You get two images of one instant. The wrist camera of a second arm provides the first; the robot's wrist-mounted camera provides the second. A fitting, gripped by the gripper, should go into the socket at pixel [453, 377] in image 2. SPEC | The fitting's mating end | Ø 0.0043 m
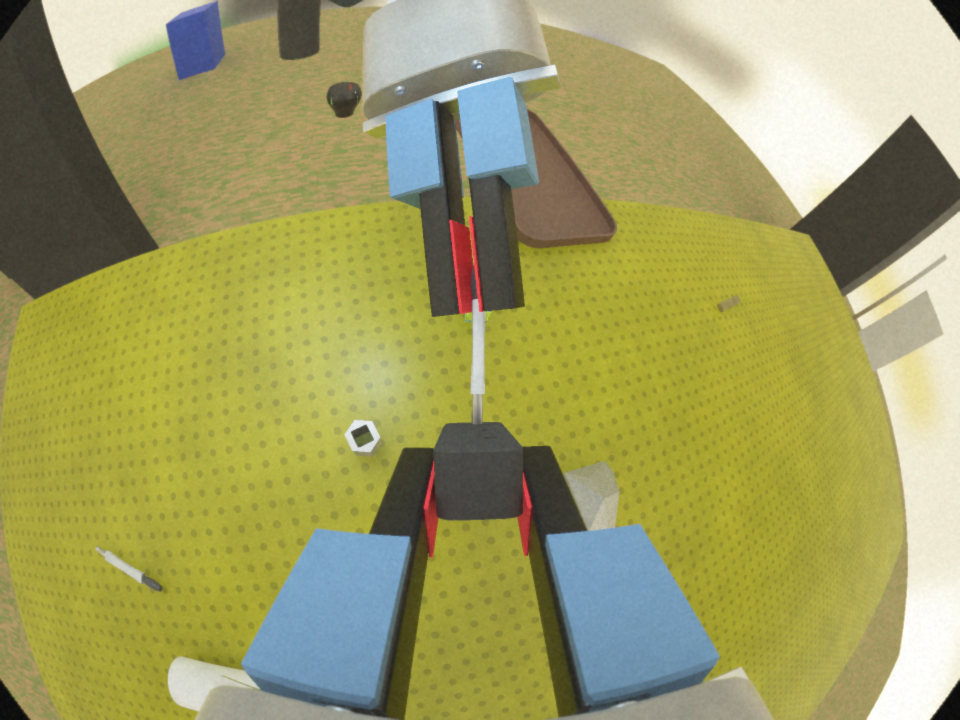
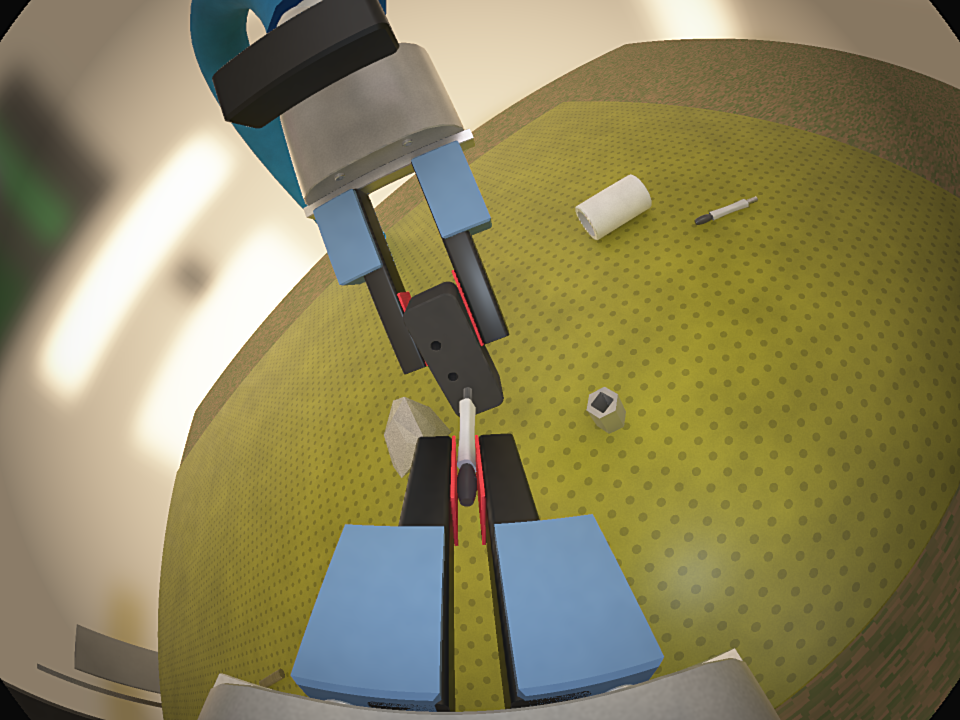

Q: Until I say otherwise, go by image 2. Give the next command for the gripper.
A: Move the fitting 7 mm left and 7 mm to the near side. Then slide it straight in.
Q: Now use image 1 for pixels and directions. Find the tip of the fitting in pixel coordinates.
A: [477, 423]
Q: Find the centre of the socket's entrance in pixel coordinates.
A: [486, 429]
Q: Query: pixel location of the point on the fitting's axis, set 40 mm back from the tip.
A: [478, 321]
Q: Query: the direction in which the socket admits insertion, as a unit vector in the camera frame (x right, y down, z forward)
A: [0.02, 1.00, -0.05]
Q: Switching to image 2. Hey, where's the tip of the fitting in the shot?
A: [467, 390]
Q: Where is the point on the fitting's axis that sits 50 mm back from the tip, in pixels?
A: [466, 471]
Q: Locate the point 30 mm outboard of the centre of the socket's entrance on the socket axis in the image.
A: [451, 416]
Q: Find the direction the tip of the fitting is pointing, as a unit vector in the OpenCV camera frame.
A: [-0.02, -0.49, 0.87]
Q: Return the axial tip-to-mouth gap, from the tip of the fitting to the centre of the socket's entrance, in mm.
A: 1 mm
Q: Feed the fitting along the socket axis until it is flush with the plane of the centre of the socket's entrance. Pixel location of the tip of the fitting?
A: [467, 389]
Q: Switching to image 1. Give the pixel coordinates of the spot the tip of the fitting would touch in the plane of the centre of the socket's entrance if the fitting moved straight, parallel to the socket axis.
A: [477, 426]
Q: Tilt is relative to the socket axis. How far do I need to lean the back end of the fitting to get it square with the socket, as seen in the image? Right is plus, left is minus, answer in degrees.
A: -2°
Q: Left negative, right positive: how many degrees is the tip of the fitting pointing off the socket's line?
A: -2°
